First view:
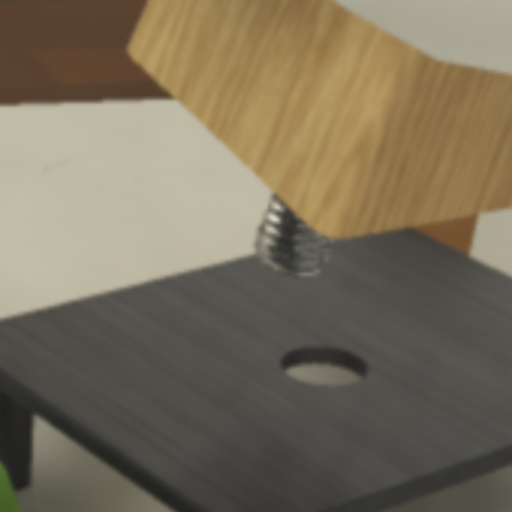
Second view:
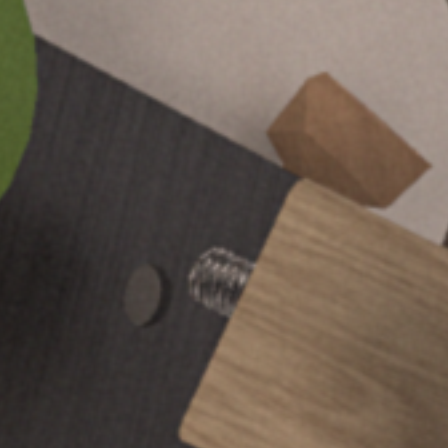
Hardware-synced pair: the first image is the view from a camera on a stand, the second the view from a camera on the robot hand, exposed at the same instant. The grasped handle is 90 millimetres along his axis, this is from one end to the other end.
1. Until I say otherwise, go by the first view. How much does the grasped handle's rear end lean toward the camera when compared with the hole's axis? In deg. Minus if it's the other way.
8
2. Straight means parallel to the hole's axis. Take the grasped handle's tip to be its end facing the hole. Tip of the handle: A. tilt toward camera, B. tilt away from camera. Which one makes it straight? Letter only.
A
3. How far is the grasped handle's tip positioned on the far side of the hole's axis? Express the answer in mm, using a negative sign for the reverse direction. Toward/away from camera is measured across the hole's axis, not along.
0.4
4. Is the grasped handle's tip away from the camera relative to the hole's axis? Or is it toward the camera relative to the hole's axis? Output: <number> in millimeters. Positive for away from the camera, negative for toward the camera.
0.4
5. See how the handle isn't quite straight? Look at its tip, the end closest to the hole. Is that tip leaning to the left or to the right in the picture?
Left
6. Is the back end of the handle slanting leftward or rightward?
It slants rightward.
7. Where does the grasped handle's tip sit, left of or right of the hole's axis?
left
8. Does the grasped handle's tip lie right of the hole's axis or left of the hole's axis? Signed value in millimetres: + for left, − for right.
4.9
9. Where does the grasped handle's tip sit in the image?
[287, 256]
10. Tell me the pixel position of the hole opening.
[324, 365]
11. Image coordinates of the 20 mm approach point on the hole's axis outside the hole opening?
[340, 189]
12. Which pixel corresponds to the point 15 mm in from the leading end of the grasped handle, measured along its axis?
[335, 137]
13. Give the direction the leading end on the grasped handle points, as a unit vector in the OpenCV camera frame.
[-0.31, 0.82, 0.49]
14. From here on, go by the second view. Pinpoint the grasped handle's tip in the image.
[207, 273]
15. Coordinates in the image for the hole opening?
[148, 295]
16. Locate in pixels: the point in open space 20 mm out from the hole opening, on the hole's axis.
[264, 309]
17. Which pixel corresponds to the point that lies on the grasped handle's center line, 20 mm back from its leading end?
[325, 330]
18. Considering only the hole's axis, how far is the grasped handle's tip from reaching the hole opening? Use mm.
11.9 mm
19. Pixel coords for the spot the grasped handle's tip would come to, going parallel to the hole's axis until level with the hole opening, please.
[138, 266]
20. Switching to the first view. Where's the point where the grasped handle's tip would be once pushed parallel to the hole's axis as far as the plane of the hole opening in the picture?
[278, 359]
